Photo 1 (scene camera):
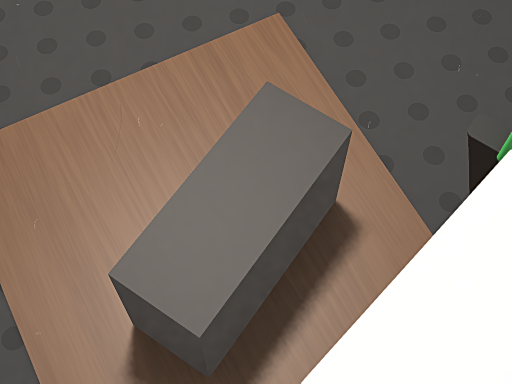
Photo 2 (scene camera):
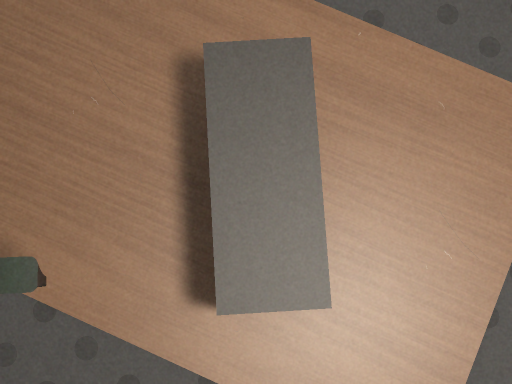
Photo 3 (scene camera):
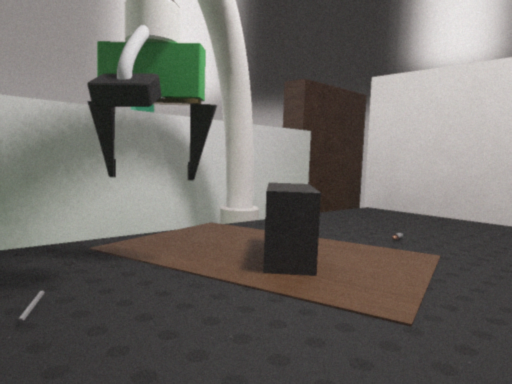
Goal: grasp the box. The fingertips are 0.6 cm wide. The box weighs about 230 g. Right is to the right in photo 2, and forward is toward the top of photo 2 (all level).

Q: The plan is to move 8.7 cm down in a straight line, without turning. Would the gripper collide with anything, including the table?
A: No.
